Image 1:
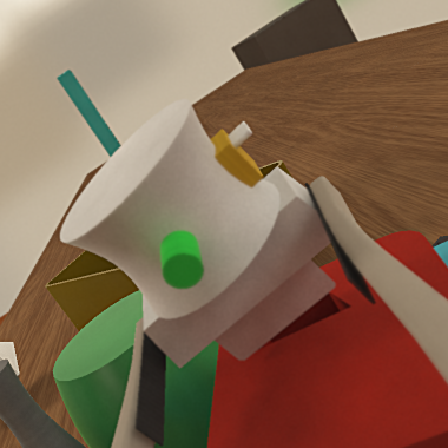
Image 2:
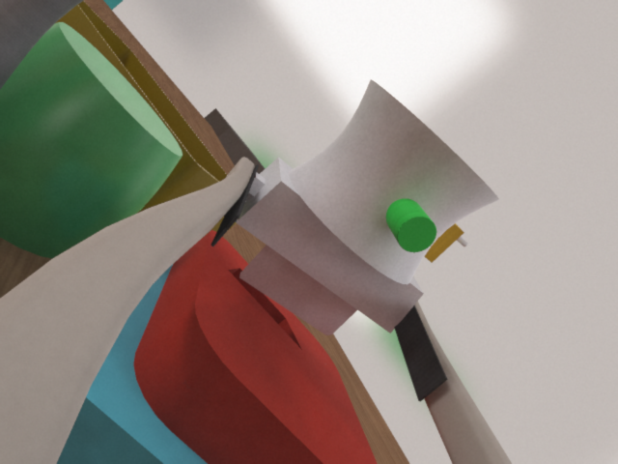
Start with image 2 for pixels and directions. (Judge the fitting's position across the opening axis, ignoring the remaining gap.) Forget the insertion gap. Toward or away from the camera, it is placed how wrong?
Too much toward the camera
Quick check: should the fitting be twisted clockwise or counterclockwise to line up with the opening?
clockwise
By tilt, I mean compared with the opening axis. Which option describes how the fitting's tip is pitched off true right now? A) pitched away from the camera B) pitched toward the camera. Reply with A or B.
A
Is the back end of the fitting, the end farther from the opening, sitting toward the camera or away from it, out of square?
Toward the camera
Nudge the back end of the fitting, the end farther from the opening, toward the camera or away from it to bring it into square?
Away from it
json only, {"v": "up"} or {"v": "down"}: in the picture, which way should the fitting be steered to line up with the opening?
{"v": "up"}
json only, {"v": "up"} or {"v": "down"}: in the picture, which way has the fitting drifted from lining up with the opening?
{"v": "down"}
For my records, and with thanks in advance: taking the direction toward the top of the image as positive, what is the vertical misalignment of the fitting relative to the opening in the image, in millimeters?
-1.9 mm
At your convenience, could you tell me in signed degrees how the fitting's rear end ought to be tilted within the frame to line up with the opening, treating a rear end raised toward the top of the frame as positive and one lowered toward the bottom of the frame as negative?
-6°
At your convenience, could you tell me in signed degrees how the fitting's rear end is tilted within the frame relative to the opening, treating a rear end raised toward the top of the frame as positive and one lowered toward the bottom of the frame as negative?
+6°
